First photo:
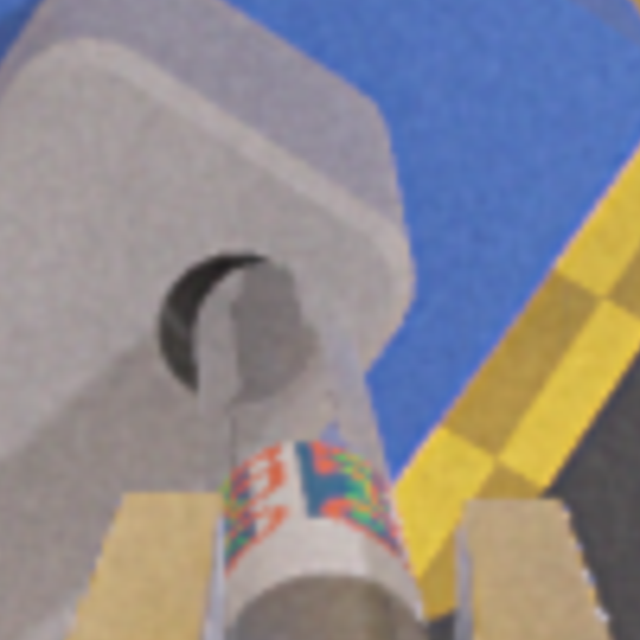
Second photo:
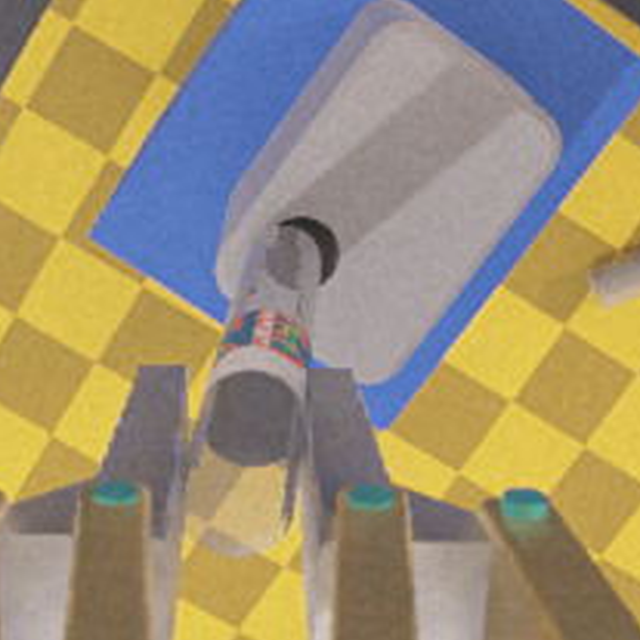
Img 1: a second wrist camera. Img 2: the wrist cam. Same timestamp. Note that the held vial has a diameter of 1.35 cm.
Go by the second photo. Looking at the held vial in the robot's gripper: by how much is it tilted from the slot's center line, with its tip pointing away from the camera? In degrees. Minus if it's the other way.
0
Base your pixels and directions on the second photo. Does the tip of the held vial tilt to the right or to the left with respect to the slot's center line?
right
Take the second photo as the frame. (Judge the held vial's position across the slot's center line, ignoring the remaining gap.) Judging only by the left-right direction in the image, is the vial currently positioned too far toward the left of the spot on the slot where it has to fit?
Yes
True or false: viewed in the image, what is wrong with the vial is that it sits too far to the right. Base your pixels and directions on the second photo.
False
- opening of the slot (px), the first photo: [236, 329]
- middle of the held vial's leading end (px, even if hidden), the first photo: [273, 333]
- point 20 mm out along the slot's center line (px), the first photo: [234, 400]
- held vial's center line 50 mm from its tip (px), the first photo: [304, 537]
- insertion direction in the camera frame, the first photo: [-0.04, -0.33, 0.94]
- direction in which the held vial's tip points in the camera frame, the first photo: [-0.08, -0.32, 0.94]
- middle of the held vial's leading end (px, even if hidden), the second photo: [283, 260]
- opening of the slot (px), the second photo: [301, 254]
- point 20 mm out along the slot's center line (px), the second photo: [301, 286]
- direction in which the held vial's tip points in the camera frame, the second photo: [0.07, -0.33, 0.94]
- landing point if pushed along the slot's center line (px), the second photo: [283, 256]
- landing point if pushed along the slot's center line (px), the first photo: [272, 323]
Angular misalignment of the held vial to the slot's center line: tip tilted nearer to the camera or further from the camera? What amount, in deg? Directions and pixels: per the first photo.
0°
